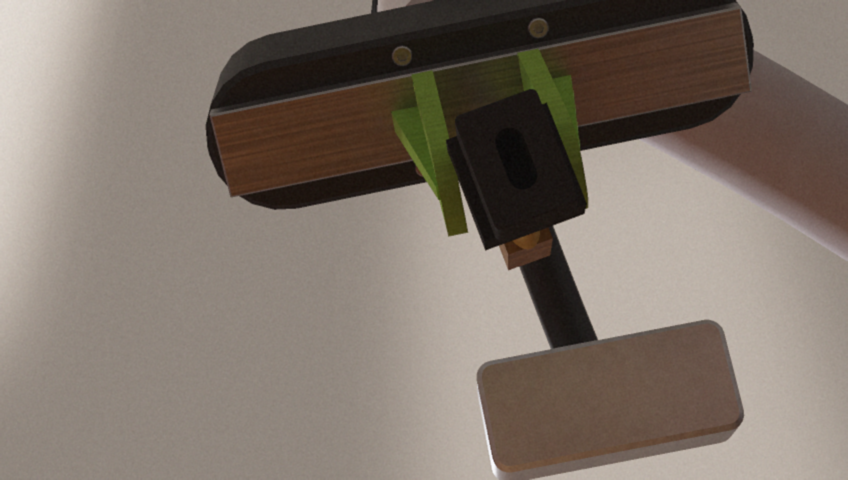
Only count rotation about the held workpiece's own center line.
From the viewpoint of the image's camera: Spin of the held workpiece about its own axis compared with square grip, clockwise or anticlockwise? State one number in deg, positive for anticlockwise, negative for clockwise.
9
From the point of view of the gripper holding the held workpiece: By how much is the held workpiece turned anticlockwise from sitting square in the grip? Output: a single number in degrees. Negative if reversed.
-9
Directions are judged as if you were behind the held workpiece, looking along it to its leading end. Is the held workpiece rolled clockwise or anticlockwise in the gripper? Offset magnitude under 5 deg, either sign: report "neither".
Clockwise
